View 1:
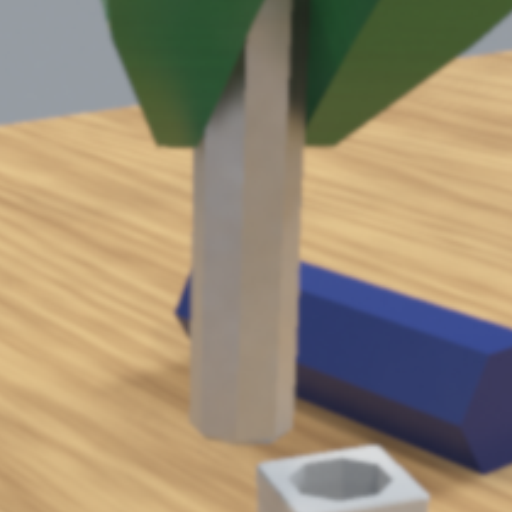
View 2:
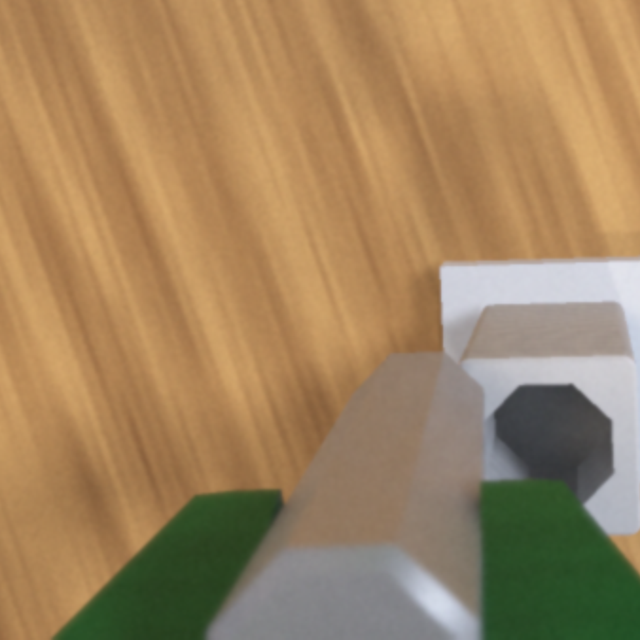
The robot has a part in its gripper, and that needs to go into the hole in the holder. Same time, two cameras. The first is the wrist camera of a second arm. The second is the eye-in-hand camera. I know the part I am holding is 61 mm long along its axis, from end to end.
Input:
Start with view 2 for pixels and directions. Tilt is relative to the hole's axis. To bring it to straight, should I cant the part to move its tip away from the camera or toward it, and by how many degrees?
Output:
Tip toward the camera, 5°
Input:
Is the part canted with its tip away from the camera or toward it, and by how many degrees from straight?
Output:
Tip away from the camera, 5°
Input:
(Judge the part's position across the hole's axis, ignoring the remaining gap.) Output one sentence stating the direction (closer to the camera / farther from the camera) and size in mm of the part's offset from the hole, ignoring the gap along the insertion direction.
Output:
The part is 1.5 mm closer to the camera.
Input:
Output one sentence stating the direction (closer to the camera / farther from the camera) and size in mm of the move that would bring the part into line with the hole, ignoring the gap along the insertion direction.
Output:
Move it 1.5 mm farther from the camera.
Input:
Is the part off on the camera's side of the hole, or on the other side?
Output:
the camera's side
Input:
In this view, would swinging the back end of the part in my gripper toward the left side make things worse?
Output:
No
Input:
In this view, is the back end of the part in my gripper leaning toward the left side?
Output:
No
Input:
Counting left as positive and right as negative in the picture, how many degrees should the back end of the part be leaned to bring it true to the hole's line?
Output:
3°
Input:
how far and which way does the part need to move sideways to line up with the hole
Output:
13.8 mm right
